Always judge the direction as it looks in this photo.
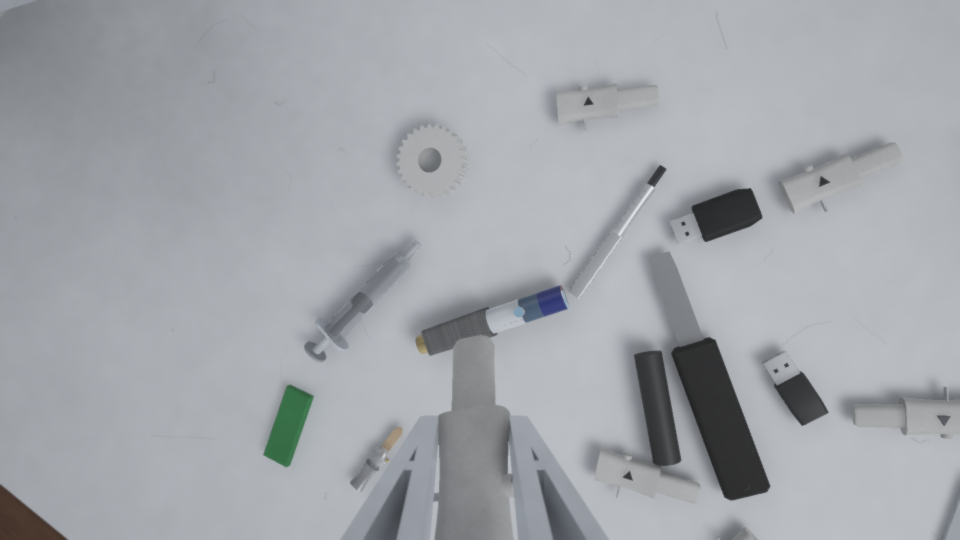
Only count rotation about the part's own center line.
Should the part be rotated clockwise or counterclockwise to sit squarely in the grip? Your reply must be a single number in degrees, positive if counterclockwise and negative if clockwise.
-21
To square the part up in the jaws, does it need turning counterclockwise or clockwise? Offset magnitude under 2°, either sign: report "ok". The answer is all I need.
Clockwise
